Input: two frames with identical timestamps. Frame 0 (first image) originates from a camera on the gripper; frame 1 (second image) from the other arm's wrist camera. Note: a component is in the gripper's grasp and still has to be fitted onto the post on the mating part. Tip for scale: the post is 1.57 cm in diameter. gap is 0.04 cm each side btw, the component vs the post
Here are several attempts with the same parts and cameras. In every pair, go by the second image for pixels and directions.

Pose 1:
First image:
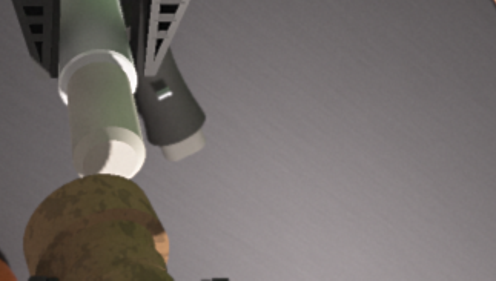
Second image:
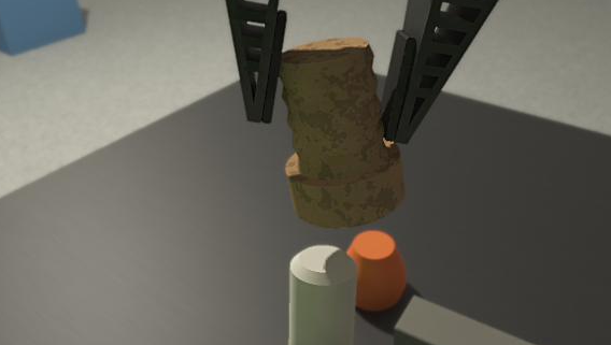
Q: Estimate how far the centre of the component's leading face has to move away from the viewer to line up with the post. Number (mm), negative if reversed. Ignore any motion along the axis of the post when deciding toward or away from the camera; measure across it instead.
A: -5.1
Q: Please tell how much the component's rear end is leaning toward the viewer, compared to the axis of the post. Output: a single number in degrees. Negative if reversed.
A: 4
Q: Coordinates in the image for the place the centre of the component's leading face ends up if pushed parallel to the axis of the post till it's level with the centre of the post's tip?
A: (346, 248)
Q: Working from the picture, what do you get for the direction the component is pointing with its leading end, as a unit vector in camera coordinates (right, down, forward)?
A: [0.17, 0.92, 0.34]

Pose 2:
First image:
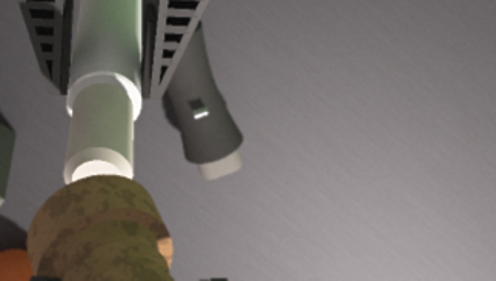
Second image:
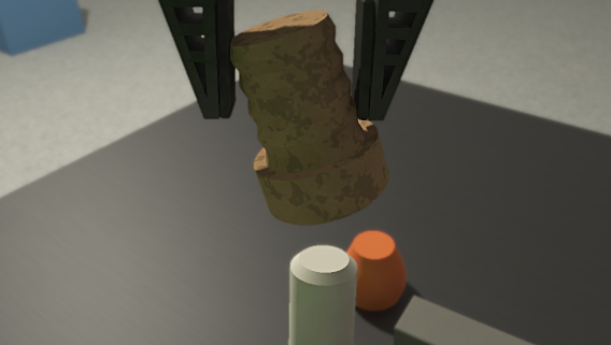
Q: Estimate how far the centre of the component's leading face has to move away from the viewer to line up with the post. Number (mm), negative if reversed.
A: 6.0
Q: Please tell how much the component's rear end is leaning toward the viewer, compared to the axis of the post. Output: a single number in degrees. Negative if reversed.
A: 5
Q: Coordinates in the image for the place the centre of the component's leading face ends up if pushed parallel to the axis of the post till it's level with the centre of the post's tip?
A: (325, 273)
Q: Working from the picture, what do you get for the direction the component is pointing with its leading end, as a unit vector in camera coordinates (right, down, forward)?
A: [0.27, 0.90, 0.35]

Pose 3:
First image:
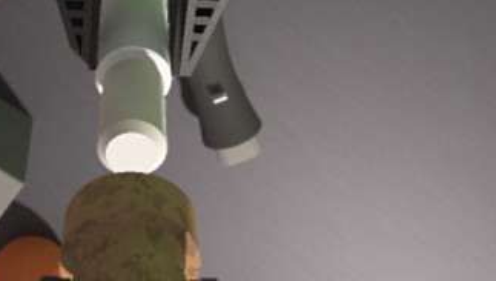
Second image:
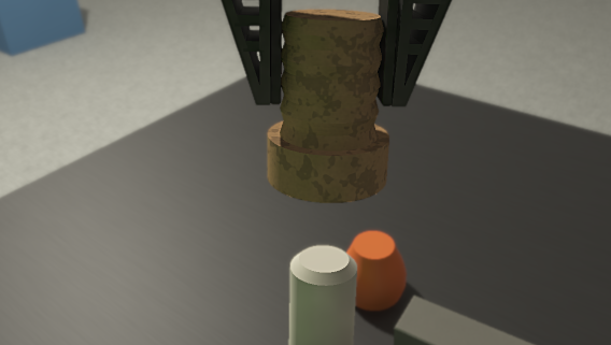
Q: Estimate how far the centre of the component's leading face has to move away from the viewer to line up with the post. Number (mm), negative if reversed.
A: 0.0
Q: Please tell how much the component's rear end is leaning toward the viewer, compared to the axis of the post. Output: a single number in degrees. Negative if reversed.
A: 0
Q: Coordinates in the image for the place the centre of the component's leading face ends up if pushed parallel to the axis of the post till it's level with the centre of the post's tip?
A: (324, 258)
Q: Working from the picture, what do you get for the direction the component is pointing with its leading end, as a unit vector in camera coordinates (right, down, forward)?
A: [-0.03, 0.96, 0.29]

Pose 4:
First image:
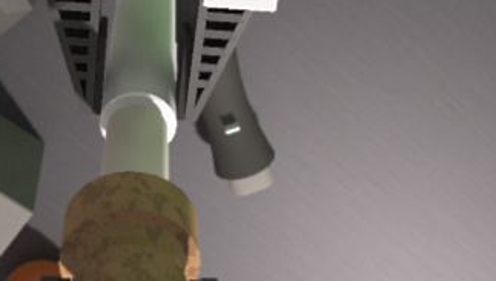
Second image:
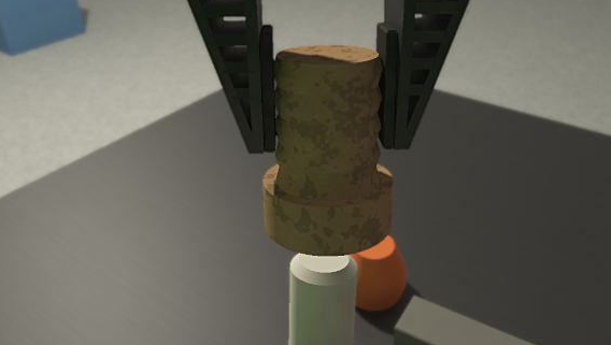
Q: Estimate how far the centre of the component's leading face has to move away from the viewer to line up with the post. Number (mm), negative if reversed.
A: 9.3
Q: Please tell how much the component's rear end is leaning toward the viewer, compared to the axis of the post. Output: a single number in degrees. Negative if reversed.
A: 0
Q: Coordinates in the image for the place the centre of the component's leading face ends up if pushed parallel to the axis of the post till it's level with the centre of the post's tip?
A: (325, 281)
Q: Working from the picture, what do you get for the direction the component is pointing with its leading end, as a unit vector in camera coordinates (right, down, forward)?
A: [0.01, 0.96, 0.29]

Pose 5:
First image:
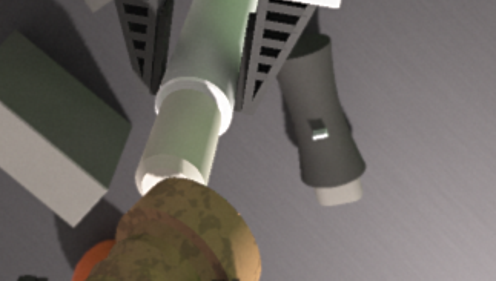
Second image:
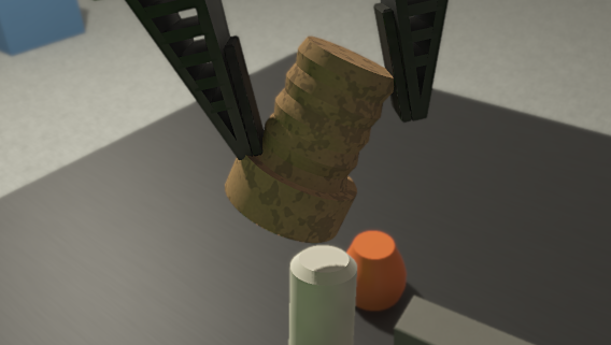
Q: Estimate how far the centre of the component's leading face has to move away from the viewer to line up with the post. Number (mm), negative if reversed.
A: 4.8
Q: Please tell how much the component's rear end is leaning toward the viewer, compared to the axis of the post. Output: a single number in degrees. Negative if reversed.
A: -2
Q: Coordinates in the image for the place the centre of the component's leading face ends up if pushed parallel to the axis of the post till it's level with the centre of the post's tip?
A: (281, 269)
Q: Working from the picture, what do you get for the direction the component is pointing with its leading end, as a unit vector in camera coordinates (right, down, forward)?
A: [-0.41, 0.88, 0.23]
